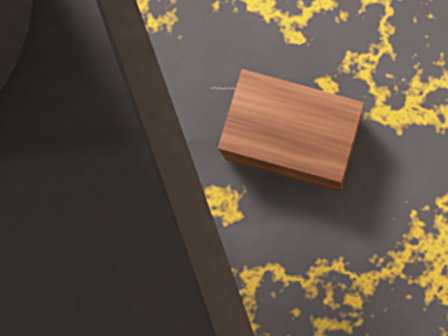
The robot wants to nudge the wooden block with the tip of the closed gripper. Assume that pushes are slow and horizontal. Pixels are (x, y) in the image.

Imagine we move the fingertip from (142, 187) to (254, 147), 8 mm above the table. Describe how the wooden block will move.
It slides along with almost no turn.

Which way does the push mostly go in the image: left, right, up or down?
right
